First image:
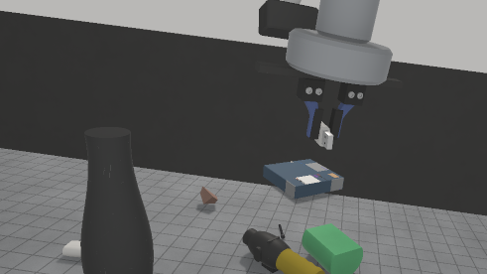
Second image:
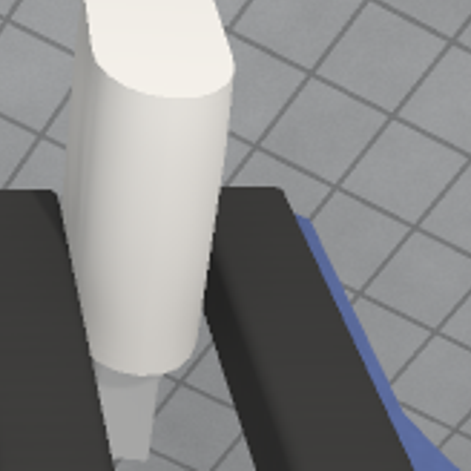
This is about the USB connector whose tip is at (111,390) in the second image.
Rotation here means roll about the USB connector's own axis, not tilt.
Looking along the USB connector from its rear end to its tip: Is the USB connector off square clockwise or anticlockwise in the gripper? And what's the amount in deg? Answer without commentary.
Clockwise, 6 deg
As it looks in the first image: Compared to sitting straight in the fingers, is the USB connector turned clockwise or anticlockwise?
Anticlockwise
